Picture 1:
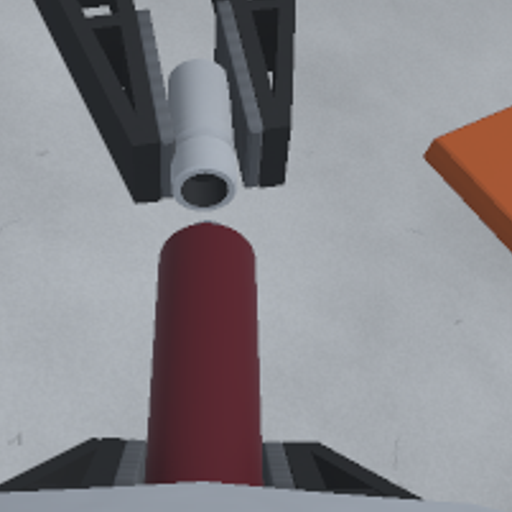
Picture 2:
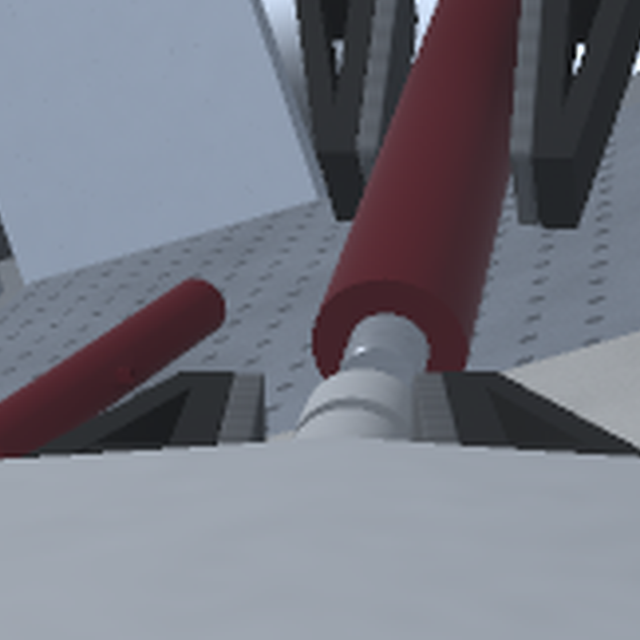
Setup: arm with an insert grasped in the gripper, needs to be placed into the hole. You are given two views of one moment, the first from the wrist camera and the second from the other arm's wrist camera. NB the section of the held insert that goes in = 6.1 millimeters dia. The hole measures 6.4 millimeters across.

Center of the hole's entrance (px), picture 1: (204, 190)
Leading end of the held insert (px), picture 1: (207, 238)
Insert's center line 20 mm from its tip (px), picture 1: (205, 343)
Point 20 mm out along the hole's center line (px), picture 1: (211, 308)
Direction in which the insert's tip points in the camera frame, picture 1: [0.02, -0.56, 0.83]
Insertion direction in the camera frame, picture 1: [-0.03, -0.70, 0.71]
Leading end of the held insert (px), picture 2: (378, 381)
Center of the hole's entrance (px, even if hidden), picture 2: (365, 425)
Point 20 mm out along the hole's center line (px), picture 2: (394, 330)
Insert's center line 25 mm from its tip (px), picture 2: (425, 229)
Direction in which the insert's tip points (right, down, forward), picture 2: [-0.18, 0.33, -0.93]
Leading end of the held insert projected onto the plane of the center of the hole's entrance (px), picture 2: (365, 425)
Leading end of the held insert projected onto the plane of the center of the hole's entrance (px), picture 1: (204, 190)
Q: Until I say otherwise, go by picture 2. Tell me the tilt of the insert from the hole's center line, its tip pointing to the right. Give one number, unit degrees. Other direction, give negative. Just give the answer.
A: 0
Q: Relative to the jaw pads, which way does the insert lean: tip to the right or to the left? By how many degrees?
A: 0°
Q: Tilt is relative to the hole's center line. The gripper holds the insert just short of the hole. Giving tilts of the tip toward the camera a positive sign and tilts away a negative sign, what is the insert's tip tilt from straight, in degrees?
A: -11°
